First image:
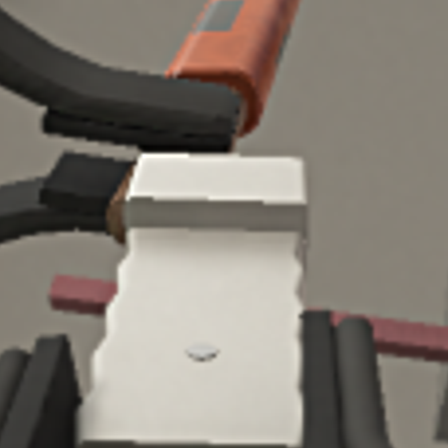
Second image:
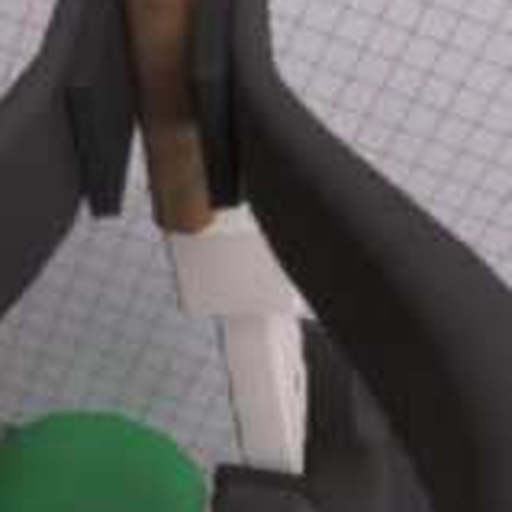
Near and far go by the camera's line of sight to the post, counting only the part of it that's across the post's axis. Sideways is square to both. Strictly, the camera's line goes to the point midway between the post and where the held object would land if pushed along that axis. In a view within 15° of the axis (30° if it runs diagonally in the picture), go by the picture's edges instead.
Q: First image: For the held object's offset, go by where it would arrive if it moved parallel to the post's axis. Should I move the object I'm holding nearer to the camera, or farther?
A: I should move it farther.
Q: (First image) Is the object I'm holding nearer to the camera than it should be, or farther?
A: It's nearer than it should be.
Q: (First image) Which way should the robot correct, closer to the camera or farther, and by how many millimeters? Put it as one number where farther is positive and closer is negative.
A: +5.7 mm
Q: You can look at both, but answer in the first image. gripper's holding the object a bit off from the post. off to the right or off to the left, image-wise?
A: to the right
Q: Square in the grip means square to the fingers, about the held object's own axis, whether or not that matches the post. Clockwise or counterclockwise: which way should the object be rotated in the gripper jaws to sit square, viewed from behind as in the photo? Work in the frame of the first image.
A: Counterclockwise
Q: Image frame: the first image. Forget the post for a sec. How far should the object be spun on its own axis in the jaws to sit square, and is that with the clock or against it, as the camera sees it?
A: 8 degrees against the clock
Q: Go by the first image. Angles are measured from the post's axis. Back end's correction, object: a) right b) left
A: b
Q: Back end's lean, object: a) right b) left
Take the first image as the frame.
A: a
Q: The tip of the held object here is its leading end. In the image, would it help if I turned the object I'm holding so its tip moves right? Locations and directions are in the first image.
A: Yes
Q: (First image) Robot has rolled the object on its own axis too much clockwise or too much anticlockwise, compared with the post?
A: clockwise
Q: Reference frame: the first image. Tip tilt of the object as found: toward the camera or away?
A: As found, the tip is tilted 3° away from the camera.
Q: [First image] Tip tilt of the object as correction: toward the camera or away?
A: As correction, the tip should be tilted 3° toward the camera.
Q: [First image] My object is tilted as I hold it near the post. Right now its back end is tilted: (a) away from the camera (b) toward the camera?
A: b
